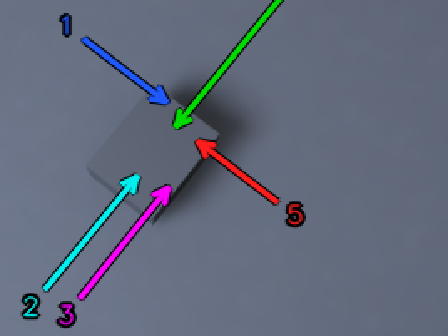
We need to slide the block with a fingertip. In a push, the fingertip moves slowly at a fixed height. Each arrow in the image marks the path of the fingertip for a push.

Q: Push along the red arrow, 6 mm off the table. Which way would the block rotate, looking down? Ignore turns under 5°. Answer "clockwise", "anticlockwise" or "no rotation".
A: anticlockwise
